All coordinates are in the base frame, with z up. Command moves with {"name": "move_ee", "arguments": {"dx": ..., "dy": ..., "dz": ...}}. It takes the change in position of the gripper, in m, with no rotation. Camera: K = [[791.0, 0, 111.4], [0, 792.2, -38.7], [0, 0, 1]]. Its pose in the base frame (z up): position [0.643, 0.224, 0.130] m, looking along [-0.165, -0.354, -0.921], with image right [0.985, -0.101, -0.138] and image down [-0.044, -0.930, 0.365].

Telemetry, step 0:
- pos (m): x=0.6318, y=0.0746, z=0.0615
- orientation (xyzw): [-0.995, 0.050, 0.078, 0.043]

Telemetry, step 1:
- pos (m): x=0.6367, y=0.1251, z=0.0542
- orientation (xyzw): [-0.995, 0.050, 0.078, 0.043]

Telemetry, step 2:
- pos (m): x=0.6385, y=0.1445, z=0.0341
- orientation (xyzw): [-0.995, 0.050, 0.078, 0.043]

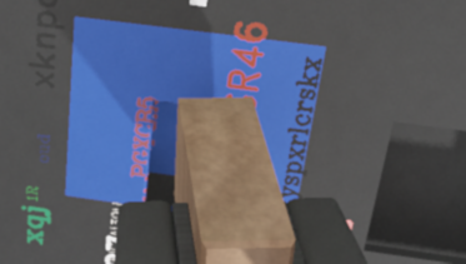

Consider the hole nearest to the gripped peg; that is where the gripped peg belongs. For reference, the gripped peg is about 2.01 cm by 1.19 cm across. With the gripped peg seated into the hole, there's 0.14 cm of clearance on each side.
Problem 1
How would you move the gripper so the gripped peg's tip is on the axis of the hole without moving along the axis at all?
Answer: {"name": "move_ee", "arguments": {"dx": -0.0042, "dy": -0.0068, "dz": 0.0000}}
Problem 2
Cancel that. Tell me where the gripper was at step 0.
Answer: x=0.6318, y=0.0746, z=0.0615
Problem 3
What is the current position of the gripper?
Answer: x=0.6385, y=0.1445, z=0.0341
